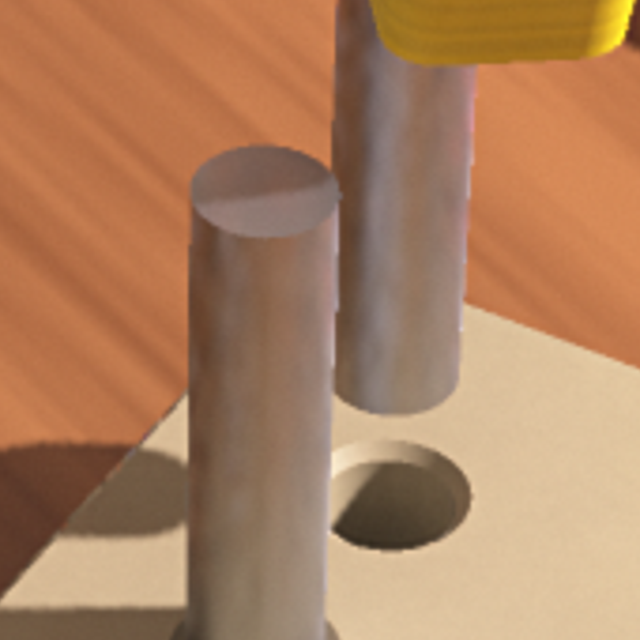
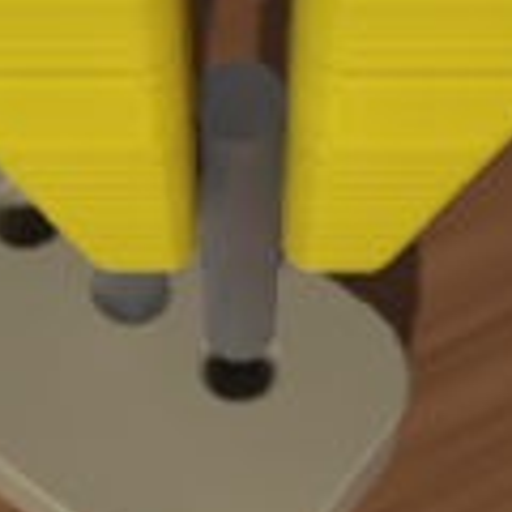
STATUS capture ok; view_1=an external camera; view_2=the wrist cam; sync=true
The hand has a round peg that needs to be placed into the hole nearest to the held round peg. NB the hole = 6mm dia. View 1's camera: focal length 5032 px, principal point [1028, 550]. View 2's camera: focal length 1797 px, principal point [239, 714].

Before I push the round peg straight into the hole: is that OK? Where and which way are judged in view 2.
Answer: Yes. It's lined up and straight, so slide it straight in.
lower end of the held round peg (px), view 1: [391, 372]
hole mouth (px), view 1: [388, 494]
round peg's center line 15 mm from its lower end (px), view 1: [404, 92]
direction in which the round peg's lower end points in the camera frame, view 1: [-0.12, 0.74, 0.67]
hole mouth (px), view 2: [239, 363]
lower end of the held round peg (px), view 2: [240, 327]
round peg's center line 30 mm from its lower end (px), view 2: [240, 132]
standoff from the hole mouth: 7.0 mm
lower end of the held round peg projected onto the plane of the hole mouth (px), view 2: [240, 362]
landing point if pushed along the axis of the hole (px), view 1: [386, 494]
